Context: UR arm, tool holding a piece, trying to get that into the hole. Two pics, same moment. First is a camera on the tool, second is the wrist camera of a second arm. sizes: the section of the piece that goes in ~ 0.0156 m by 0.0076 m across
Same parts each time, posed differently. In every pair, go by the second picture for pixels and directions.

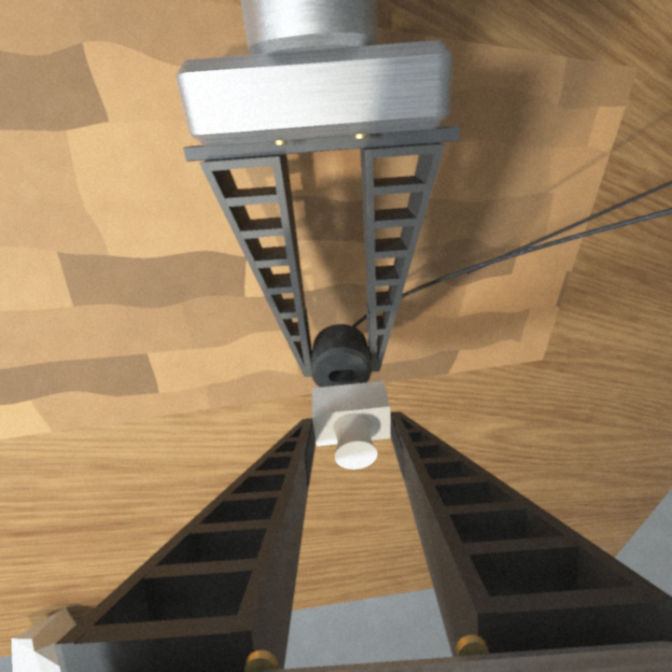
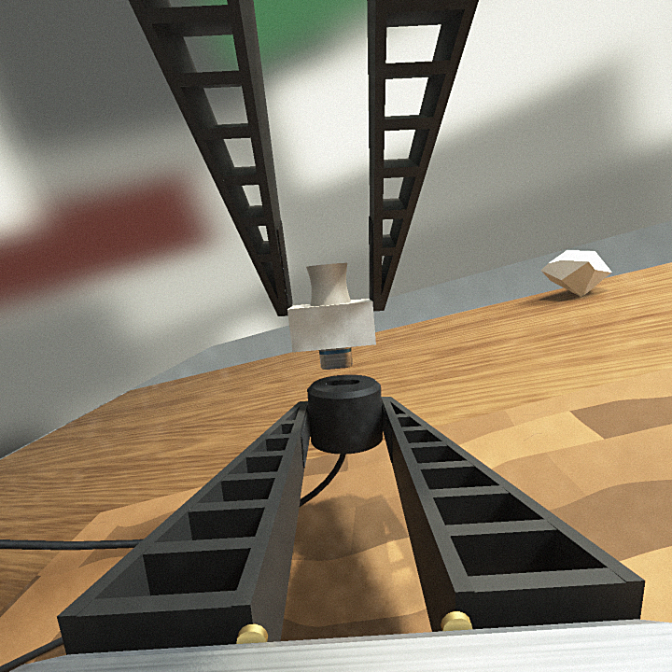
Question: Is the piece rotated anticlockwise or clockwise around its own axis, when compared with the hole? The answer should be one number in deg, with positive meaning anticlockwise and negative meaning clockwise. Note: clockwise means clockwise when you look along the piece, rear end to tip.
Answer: 0

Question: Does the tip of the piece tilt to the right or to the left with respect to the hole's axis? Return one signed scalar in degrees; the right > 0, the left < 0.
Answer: +2

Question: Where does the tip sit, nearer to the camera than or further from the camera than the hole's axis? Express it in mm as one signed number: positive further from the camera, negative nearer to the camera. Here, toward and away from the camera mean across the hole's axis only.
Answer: +3

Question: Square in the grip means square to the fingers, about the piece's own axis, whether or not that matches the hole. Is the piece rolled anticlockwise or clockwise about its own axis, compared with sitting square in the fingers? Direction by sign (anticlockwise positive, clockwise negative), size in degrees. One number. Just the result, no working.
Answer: 0
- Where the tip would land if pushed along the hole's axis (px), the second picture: (337, 381)
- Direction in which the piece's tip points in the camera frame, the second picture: [0.09, 0.98, 0.17]

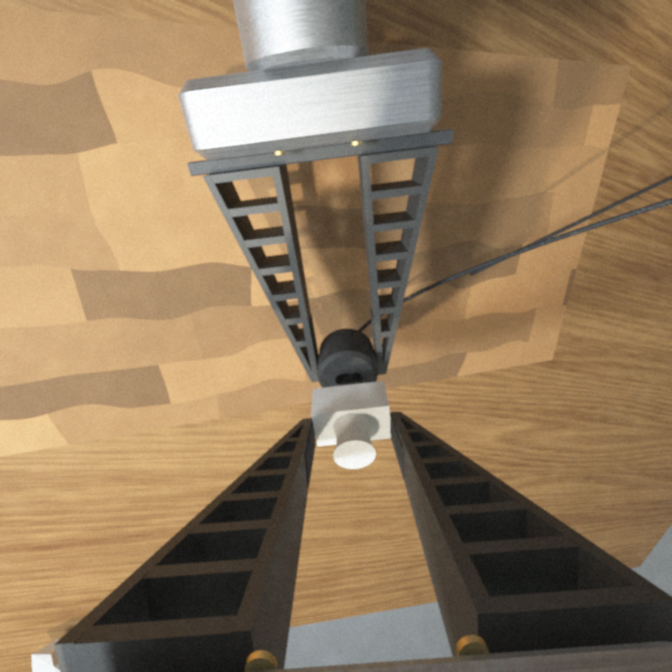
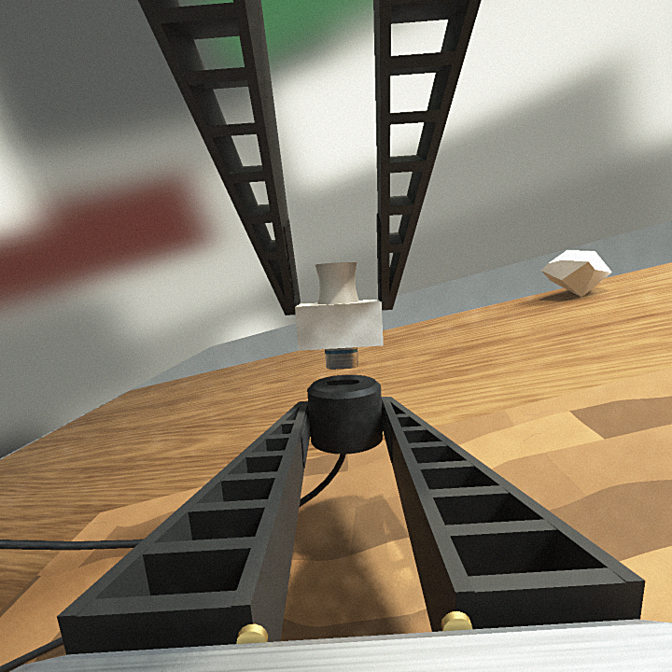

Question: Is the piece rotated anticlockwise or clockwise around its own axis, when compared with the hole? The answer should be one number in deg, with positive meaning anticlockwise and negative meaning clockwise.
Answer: 0

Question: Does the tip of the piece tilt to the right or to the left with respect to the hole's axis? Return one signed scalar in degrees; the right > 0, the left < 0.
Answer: 0

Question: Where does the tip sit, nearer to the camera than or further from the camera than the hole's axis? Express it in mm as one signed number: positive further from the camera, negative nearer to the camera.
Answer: 0

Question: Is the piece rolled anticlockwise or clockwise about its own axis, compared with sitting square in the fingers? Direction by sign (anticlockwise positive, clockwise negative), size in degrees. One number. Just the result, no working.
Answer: +3
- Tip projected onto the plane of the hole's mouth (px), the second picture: (343, 382)
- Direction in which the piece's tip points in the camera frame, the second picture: [0.06, 0.99, 0.15]

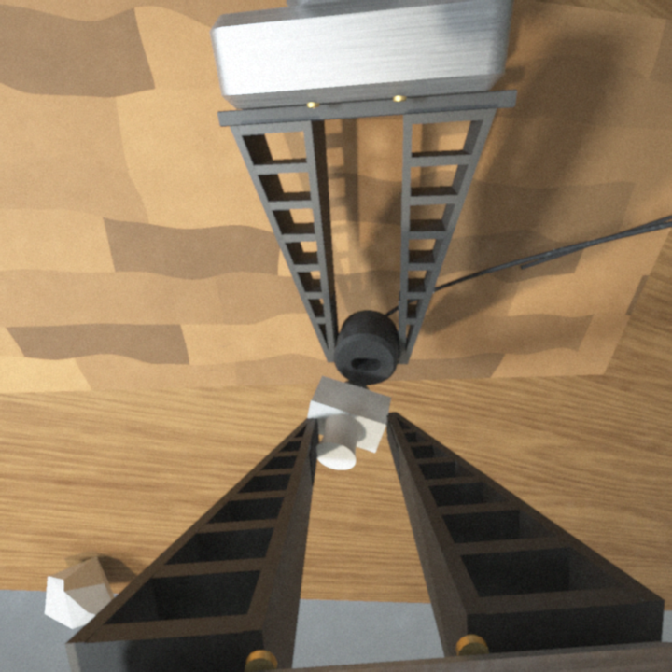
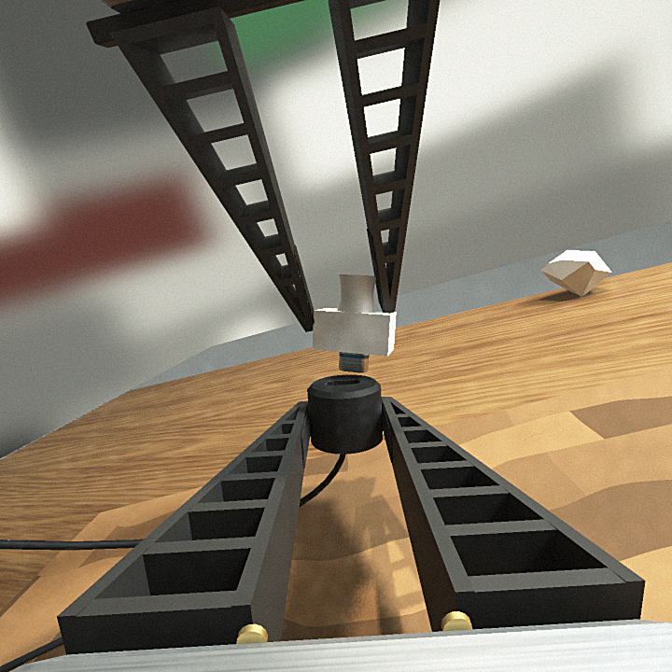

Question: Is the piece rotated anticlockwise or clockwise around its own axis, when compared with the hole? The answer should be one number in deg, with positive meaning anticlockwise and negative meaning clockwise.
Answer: -16

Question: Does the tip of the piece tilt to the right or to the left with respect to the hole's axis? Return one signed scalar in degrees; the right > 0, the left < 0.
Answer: -6

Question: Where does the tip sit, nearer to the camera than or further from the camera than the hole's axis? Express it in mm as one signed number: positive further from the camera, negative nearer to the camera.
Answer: +15

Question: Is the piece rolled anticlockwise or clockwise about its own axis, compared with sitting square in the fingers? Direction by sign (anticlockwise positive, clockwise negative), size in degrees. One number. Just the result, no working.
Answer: -15
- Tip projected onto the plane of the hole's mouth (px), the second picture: (353, 374)
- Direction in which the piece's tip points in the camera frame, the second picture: [-0.05, 0.99, 0.15]

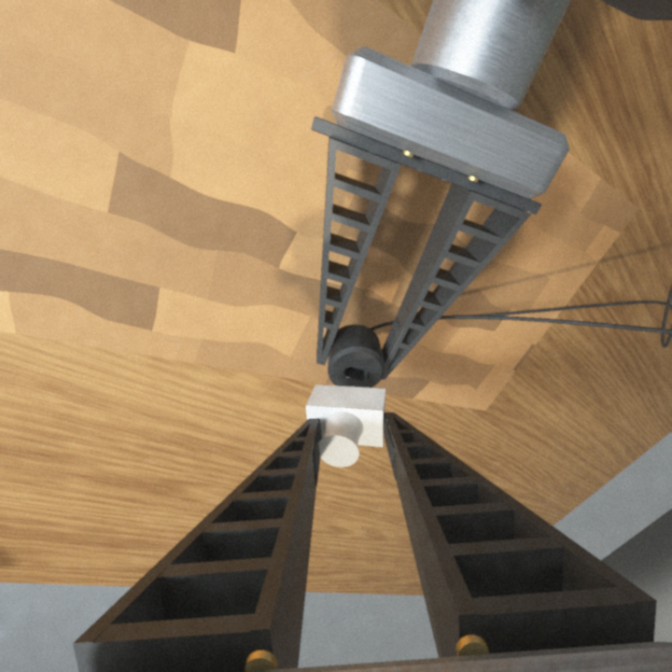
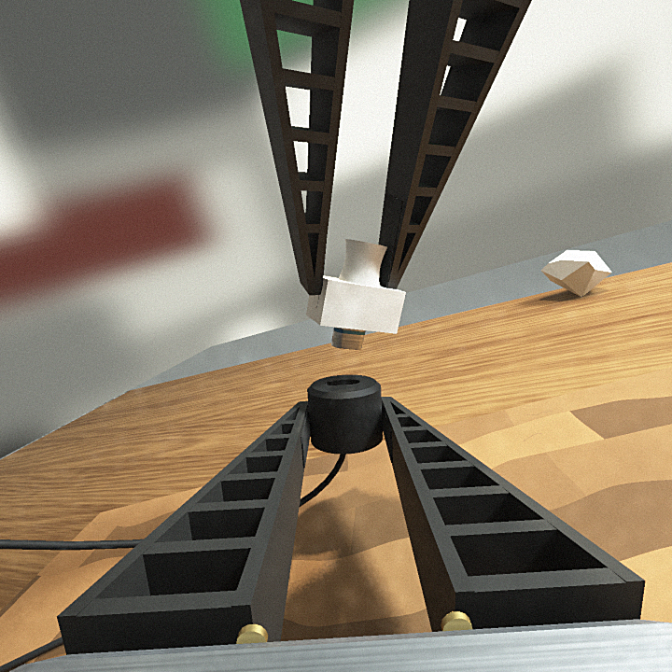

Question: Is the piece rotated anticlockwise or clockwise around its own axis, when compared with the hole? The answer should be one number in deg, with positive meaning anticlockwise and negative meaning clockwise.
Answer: +21

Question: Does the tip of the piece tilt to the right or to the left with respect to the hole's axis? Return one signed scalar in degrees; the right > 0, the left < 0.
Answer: -14

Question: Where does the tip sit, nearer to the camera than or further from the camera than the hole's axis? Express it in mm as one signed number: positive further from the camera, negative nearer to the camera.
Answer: +1

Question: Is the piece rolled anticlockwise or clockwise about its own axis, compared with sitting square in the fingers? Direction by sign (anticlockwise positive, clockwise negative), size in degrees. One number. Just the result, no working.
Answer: -2
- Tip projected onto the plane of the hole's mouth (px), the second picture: (348, 381)
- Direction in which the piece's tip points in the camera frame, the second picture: [-0.18, 0.96, 0.21]

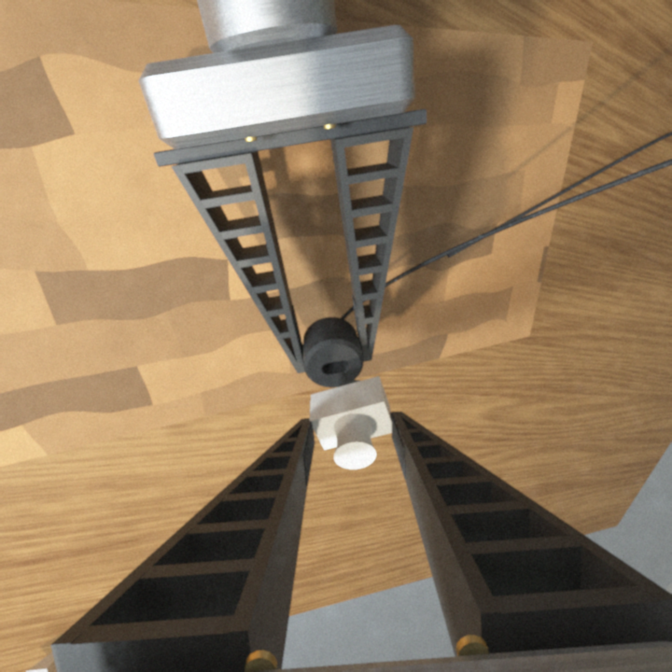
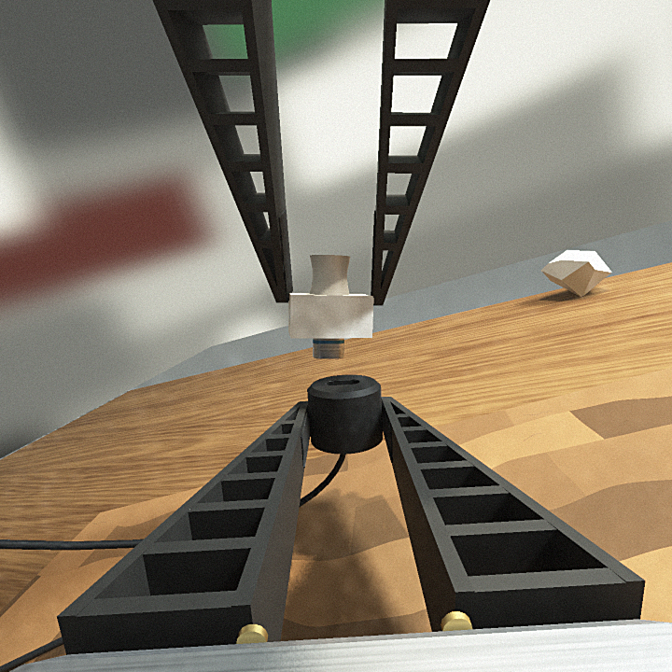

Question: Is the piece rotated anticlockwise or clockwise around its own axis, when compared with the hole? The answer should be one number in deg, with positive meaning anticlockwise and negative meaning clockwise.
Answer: +11

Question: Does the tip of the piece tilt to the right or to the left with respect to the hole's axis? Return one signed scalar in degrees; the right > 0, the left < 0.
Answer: -4

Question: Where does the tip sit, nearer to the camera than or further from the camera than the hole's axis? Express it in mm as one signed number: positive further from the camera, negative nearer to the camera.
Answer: +6

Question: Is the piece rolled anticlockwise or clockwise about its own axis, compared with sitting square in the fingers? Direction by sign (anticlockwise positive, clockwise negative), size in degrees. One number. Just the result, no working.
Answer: +14
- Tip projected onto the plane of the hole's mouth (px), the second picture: (329, 379)
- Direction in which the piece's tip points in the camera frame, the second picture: [-0.02, 0.99, 0.16]
